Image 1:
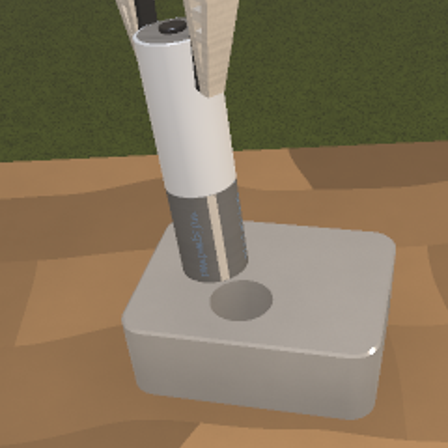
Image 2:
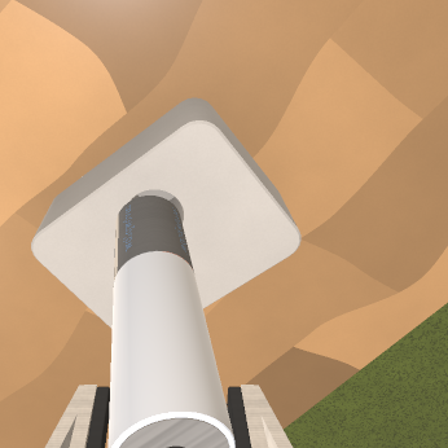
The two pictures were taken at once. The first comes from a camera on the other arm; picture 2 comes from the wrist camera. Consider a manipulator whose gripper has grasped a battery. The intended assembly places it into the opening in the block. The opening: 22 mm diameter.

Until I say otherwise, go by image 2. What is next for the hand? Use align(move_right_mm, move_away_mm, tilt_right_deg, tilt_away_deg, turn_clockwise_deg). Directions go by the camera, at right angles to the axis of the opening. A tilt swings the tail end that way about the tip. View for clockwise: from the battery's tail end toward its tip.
align(1.9, 9.5, -6, 1, 0)
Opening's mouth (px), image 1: (241, 300)
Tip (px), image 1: (215, 264)
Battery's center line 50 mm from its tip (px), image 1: (187, 108)
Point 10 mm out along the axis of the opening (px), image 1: (239, 276)
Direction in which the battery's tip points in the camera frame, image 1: [0.11, 0.72, 0.69]
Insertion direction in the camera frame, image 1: [0.05, 0.67, 0.74]
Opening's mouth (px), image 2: (154, 215)
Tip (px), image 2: (148, 223)
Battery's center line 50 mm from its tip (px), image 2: (162, 355)
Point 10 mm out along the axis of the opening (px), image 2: (153, 230)
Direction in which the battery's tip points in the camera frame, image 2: [-0.10, -0.34, 0.94]
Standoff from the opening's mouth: 20.7 mm
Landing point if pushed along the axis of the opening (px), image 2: (151, 192)
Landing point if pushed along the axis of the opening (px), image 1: (221, 314)
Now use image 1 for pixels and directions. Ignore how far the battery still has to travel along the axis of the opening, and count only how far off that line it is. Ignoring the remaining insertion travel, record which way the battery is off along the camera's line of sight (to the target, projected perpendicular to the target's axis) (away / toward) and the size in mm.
Toward, 6.4 mm
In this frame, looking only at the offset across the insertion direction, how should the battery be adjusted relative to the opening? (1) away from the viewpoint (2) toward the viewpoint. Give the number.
1
